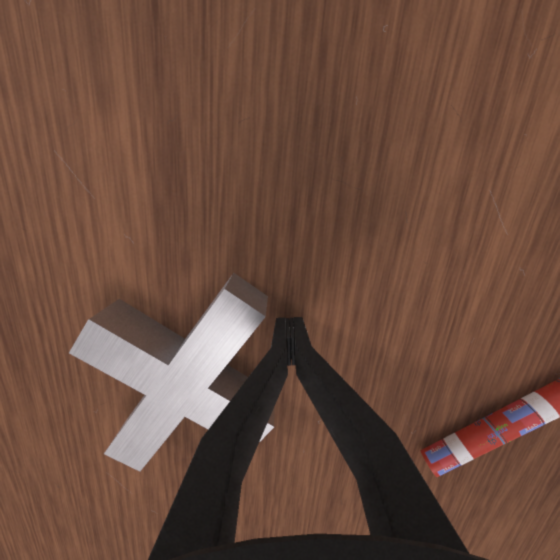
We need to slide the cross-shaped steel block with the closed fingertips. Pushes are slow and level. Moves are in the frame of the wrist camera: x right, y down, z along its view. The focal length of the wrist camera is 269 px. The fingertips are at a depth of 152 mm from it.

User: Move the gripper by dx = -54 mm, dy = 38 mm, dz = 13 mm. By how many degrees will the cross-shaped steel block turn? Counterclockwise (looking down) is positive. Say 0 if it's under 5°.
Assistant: -21

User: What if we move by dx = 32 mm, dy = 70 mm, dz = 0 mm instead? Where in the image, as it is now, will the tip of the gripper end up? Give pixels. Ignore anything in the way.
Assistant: (346, 455)
